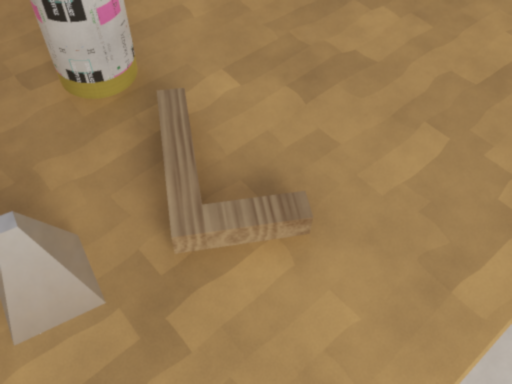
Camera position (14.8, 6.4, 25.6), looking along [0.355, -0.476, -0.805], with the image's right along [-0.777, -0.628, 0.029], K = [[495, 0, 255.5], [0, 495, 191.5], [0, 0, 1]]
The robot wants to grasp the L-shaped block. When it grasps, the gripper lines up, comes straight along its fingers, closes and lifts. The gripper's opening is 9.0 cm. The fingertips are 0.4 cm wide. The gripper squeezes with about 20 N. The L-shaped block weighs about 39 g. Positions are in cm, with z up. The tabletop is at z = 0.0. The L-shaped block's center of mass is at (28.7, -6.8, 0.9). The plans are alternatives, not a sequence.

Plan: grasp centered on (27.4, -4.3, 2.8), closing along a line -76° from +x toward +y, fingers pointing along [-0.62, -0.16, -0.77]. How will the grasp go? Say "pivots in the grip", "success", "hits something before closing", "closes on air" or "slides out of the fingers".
closes on air

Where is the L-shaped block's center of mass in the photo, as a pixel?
(204, 181)

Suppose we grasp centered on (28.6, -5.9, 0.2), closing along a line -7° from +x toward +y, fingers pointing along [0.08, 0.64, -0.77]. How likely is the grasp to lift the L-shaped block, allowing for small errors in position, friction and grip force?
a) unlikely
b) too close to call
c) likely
a
